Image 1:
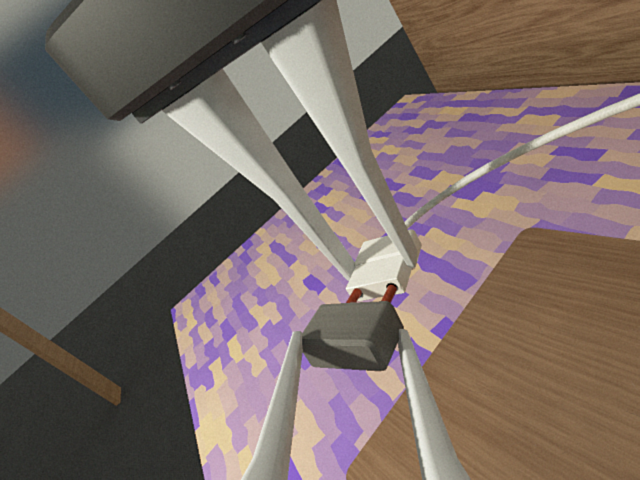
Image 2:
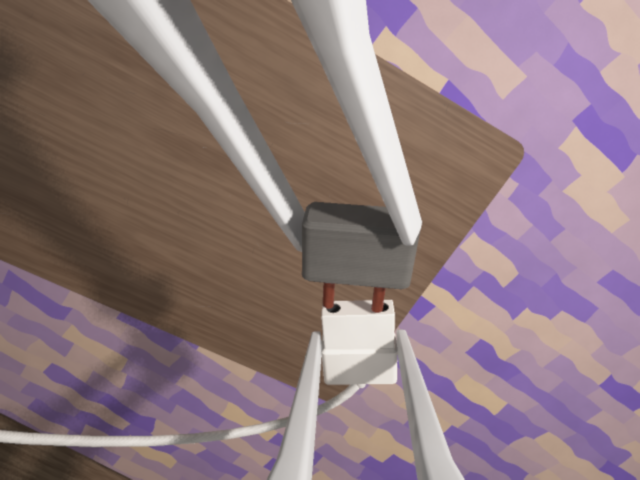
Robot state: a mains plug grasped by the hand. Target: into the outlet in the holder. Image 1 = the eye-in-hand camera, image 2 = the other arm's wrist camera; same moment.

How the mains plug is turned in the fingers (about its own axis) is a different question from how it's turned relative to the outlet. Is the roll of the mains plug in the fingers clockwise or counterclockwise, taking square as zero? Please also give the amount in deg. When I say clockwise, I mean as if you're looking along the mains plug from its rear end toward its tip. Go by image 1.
25.6 deg counterclockwise
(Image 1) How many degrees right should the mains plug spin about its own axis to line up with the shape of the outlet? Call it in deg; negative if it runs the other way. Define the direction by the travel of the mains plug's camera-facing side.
-2.9
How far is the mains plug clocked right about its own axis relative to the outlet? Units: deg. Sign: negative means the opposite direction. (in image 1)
+2.9
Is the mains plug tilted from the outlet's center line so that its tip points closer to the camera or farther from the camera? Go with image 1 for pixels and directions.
closer
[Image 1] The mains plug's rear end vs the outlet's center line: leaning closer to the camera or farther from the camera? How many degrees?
2.6 deg farther
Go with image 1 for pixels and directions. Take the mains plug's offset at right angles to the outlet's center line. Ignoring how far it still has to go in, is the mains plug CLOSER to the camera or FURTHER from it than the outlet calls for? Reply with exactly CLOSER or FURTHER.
CLOSER
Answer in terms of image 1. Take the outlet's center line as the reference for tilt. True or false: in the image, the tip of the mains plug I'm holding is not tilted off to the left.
True
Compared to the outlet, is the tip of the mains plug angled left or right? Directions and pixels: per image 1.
Right.
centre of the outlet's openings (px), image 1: [374, 290]
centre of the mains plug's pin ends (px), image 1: [374, 289]
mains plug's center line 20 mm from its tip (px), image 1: [358, 319]
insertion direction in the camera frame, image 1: [0.34, -0.58, 0.74]
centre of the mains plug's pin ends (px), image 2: [352, 307]
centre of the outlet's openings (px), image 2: [357, 307]
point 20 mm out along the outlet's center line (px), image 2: [355, 266]
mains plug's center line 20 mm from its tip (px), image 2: [356, 267]
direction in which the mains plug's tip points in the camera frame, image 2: [-0.03, 0.83, 0.56]
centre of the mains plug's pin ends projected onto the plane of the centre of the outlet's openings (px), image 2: [352, 311]
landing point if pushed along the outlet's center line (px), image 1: [375, 286]
